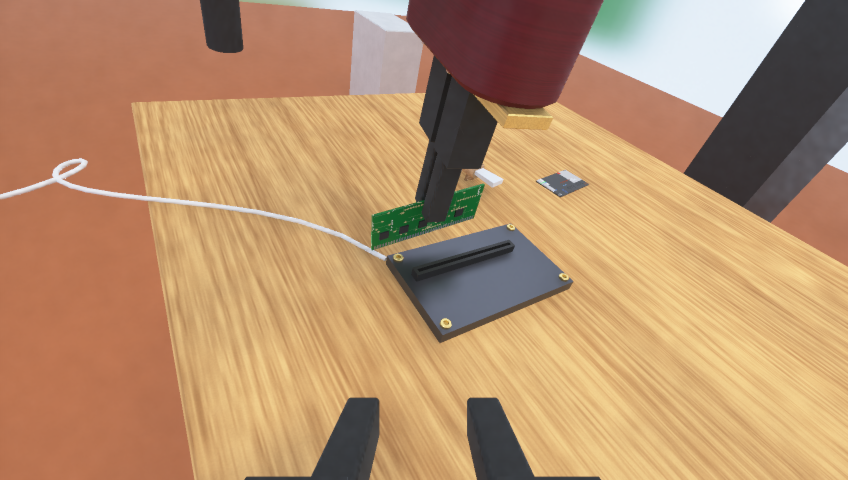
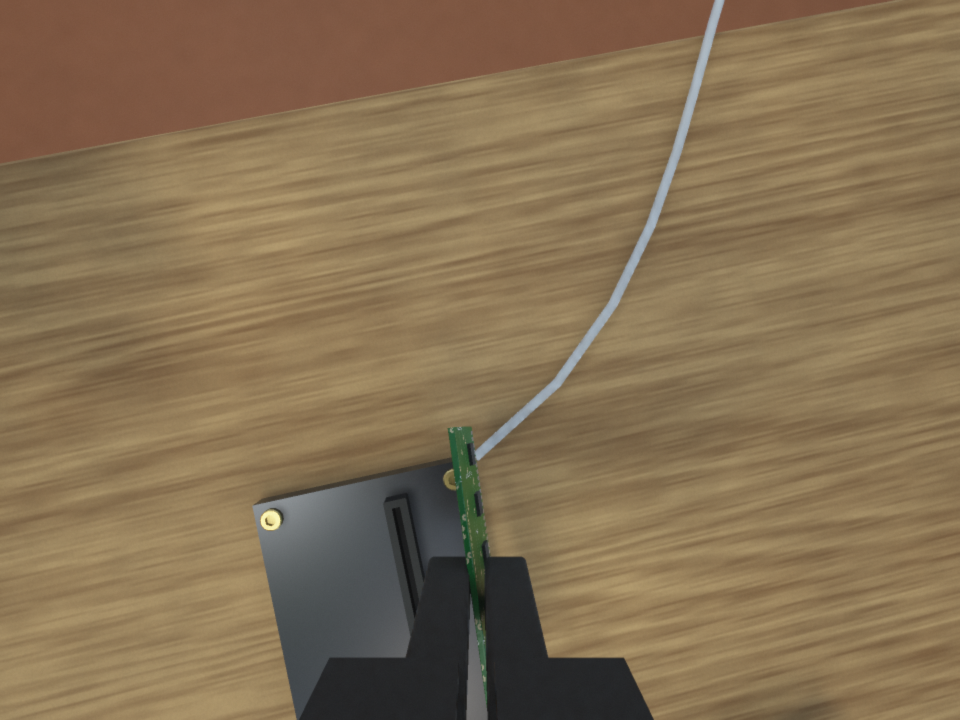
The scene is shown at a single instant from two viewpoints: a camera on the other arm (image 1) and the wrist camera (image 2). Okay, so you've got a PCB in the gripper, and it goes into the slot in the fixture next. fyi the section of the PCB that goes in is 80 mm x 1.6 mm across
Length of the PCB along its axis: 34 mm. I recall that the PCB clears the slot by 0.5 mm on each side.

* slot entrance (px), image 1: [467, 255]
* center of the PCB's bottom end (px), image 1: [425, 232]
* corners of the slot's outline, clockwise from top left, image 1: [418, 268], [508, 242], [510, 244], [420, 271]
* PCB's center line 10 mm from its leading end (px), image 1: [426, 223]
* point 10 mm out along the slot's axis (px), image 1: [471, 245]
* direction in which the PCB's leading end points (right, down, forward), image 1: [-0.12, 0.61, 0.78]
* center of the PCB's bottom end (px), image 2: [488, 557]
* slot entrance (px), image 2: [421, 633]
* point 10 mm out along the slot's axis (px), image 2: [419, 651]
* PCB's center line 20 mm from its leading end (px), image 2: [481, 577]
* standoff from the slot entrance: 6.3 mm
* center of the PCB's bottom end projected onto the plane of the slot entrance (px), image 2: [486, 549]
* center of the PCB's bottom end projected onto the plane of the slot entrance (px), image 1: [423, 239]
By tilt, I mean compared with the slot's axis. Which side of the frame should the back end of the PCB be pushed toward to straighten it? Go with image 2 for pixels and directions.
Right
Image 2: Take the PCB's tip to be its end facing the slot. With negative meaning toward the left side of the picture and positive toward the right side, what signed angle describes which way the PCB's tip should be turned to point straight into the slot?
-10°
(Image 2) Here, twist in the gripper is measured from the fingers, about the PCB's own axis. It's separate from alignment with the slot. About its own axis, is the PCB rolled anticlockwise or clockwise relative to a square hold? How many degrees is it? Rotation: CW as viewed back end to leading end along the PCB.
9° anticlockwise
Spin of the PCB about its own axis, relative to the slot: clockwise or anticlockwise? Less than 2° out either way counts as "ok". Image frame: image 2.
clockwise
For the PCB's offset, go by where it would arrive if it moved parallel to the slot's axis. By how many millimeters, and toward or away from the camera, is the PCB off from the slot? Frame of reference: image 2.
25.5 mm toward the camera.
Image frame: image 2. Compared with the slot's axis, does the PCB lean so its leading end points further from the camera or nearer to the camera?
further
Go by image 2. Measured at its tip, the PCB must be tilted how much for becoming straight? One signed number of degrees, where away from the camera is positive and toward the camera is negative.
-8°
